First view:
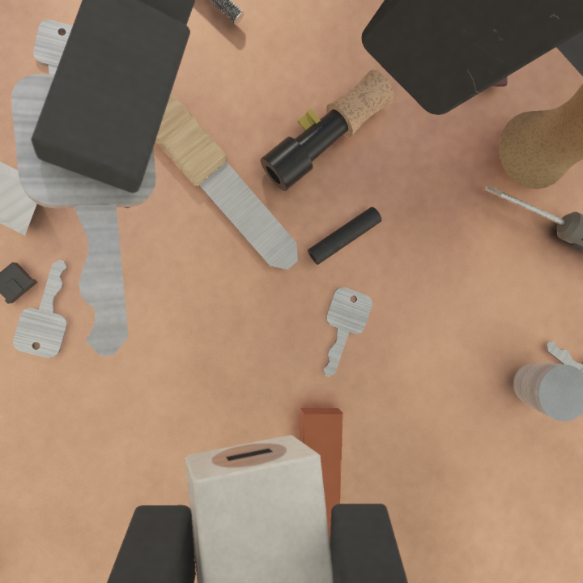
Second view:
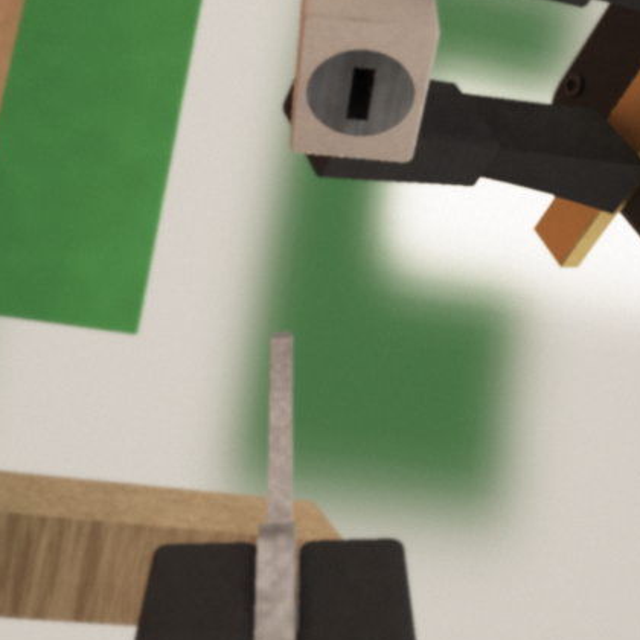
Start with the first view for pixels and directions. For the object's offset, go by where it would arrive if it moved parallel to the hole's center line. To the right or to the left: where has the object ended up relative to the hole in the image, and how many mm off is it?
To the left, 23.3 mm
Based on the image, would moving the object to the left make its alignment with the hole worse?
Yes
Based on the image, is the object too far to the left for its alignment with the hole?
Yes
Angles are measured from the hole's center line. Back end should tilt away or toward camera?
away
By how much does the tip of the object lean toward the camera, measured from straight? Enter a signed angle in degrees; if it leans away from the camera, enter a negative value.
-3°
